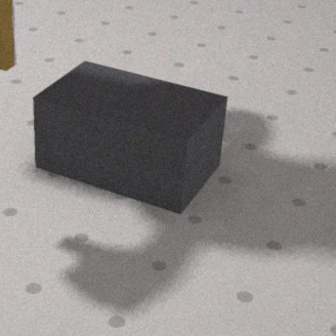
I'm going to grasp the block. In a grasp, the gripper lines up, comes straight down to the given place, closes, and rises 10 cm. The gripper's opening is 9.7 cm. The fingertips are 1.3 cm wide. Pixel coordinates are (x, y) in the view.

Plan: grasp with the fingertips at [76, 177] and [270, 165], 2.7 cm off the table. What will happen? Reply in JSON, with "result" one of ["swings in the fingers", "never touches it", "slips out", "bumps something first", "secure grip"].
{"result": "slips out"}
